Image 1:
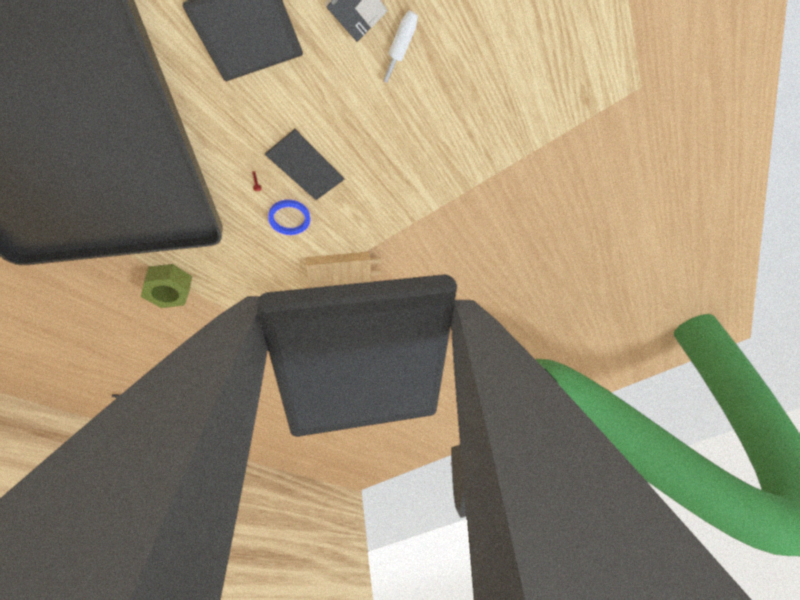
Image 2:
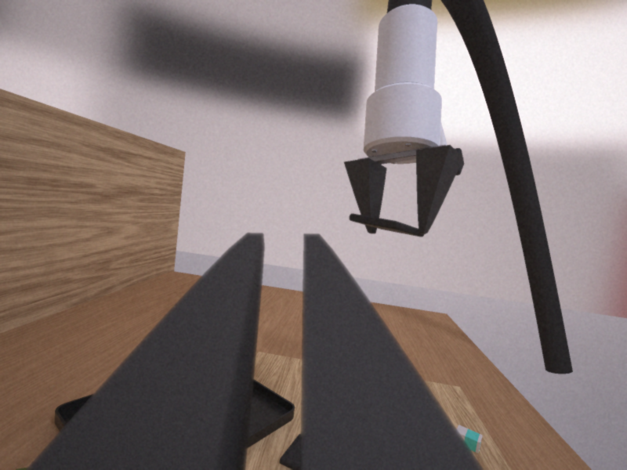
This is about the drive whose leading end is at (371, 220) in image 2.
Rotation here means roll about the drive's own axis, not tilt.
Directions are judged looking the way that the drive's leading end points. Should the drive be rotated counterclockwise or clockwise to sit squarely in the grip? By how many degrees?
clockwise, 10°
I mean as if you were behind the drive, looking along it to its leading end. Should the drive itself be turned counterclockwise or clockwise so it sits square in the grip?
clockwise
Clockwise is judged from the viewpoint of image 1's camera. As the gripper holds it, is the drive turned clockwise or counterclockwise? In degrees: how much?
counterclockwise, 10°
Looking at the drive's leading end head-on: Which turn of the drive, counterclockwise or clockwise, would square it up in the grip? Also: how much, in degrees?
counterclockwise, 10°
